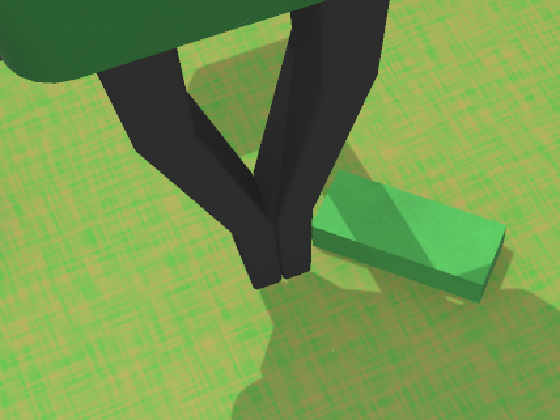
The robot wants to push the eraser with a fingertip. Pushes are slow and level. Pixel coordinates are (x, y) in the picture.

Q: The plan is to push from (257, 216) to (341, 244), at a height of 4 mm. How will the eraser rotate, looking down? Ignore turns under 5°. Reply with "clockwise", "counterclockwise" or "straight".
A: counterclockwise
